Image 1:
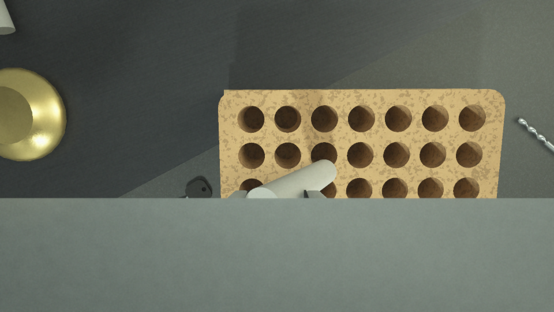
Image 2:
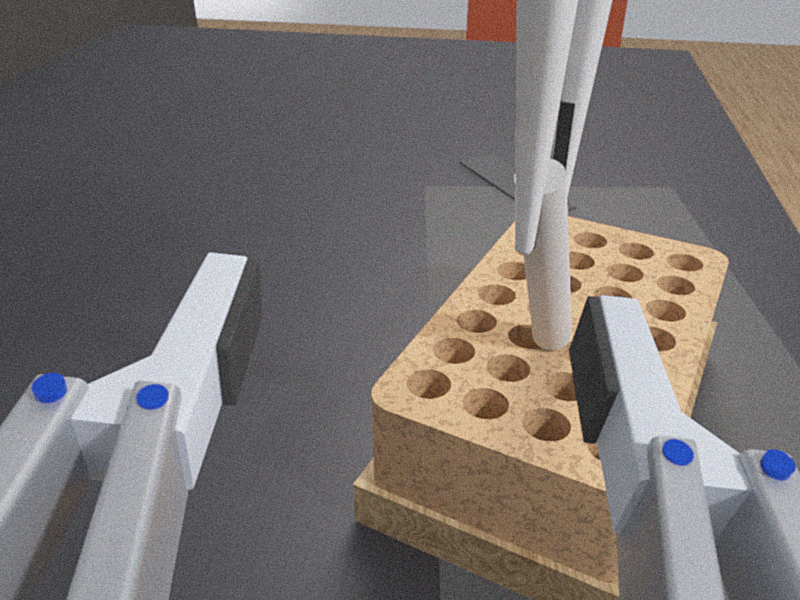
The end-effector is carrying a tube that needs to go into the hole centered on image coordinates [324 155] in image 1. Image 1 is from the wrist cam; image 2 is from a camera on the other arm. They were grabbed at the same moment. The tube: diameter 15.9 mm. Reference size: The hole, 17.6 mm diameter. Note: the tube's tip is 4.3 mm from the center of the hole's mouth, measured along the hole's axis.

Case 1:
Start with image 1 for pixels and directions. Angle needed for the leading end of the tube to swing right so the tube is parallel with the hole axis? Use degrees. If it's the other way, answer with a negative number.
-23

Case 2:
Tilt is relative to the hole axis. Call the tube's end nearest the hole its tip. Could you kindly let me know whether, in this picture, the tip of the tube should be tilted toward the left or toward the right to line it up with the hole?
The tip should be tilted toward the left.
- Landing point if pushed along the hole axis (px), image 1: [323, 170]
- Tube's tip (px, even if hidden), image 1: [324, 171]
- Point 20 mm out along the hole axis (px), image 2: [533, 297]
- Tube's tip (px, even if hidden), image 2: [552, 334]

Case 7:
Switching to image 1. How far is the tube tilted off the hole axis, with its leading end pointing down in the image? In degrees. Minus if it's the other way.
1
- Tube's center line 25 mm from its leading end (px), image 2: [549, 300]
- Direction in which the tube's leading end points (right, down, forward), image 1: [0.40, -0.11, 0.91]
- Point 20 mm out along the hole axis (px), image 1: [328, 160]
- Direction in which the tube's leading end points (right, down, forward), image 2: [0.21, 0.58, 0.79]

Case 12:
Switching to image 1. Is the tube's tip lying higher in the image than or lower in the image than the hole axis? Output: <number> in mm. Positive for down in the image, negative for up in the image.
10

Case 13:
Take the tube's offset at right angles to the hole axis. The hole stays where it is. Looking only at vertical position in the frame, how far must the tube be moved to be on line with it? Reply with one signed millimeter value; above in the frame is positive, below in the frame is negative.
+10 mm
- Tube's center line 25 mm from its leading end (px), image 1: [313, 178]
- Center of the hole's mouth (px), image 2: [528, 336]
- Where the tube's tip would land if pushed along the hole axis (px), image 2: [550, 343]

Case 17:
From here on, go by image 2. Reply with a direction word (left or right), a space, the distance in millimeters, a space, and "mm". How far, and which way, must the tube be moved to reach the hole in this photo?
left 9 mm
